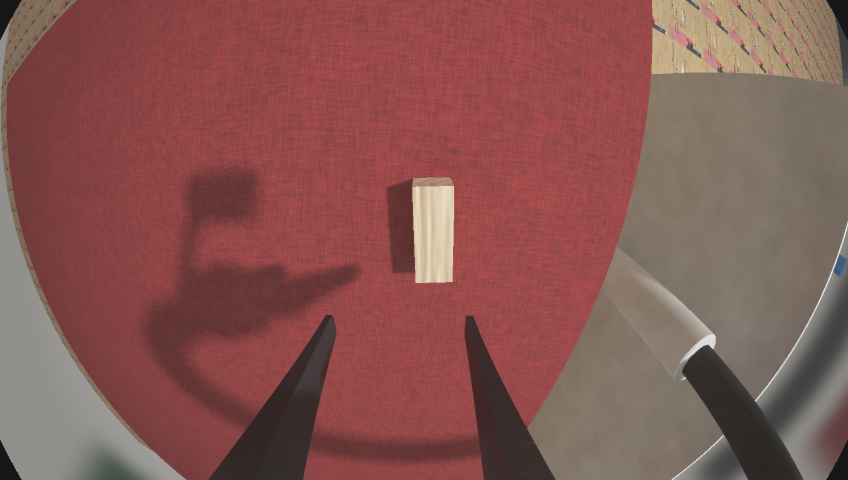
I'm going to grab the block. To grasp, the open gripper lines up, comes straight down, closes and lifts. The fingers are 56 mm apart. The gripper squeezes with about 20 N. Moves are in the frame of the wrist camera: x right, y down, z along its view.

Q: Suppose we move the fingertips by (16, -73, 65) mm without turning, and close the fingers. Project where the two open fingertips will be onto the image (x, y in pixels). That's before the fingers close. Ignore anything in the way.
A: (389, 182) and (476, 181)

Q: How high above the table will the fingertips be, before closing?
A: 4 mm

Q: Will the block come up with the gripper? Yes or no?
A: Yes

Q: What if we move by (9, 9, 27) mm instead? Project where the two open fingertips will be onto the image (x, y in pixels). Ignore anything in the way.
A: (367, 327) and (474, 325)

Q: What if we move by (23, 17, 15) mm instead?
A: (392, 350) and (506, 346)
